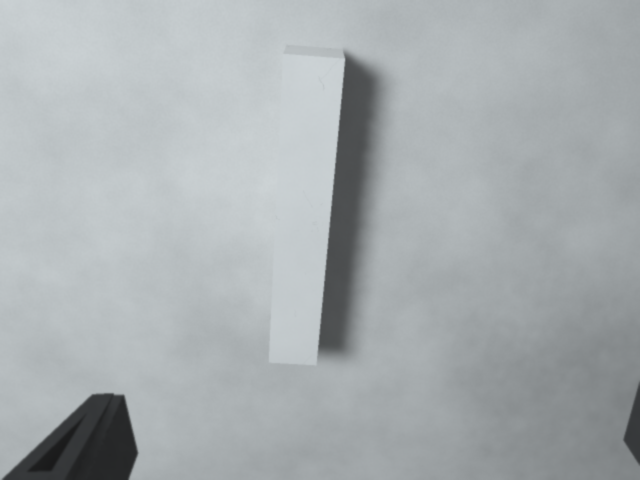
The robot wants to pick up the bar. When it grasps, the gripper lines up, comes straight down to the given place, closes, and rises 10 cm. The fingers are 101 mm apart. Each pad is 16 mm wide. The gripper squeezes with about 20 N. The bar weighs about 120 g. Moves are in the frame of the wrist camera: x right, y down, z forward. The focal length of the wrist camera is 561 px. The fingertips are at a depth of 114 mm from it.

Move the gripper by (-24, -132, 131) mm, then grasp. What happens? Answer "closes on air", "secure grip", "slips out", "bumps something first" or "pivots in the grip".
closes on air
